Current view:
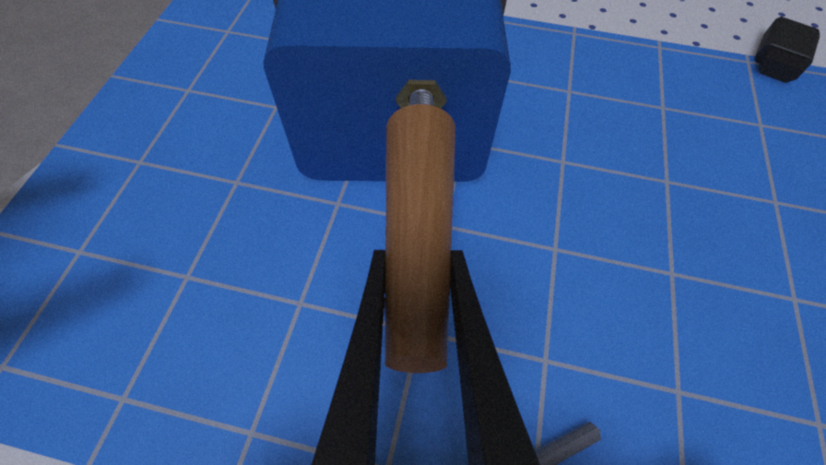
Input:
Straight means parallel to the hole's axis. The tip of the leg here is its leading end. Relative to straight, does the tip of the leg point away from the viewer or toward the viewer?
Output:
away
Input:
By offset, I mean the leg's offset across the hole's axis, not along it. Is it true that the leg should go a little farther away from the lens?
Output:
Yes
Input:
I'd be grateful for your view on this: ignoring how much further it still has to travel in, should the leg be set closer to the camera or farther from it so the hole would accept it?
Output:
farther
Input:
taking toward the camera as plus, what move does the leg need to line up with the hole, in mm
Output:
-3.8 mm
